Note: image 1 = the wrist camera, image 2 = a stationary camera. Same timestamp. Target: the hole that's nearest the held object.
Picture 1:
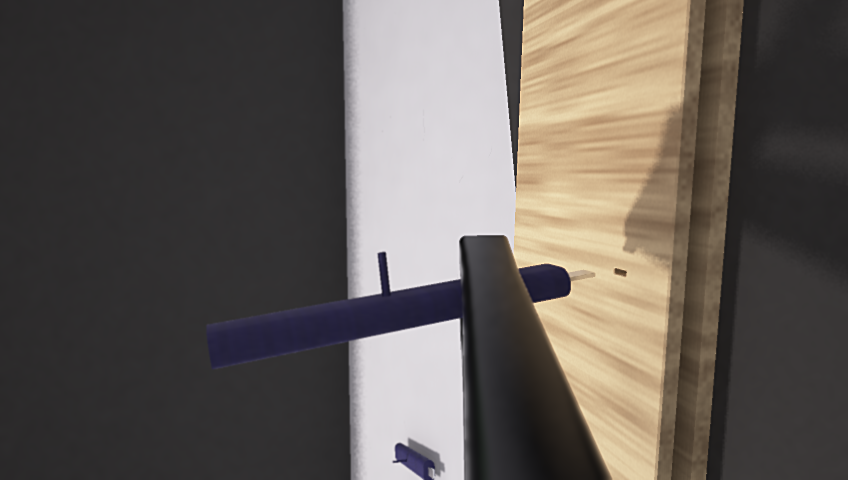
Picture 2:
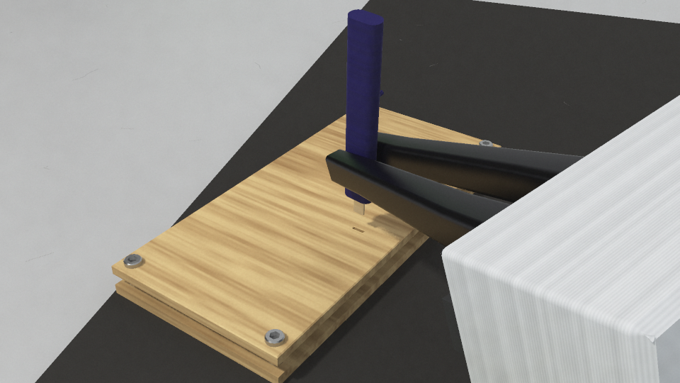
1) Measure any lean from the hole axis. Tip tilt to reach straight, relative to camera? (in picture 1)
3° toward the camera.
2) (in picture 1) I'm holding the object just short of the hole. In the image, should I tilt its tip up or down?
Down
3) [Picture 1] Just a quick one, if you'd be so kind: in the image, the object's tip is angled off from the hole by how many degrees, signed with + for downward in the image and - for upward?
-8°
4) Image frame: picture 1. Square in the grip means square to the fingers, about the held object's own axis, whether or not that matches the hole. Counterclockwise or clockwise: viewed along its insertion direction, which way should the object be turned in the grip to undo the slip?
It should be turned clockwise in the grip.
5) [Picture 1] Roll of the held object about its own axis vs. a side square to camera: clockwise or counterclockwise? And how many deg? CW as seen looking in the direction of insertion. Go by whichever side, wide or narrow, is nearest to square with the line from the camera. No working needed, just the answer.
15° clockwise
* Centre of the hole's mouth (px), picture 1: (619, 272)
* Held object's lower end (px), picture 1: (589, 273)
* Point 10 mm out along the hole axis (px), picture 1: (581, 272)
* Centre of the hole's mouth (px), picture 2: (358, 229)
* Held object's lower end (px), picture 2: (358, 212)
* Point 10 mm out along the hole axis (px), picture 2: (359, 208)
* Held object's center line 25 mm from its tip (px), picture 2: (360, 162)
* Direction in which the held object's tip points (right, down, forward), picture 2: [-0.01, 0.74, 0.67]
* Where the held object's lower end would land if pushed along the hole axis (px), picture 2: (358, 229)
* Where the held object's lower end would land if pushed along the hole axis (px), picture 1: (619, 272)
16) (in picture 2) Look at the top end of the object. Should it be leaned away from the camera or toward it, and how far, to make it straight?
Away from the camera, 9 degrees
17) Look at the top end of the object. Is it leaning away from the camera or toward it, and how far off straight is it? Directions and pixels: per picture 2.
Toward the camera, 9 degrees
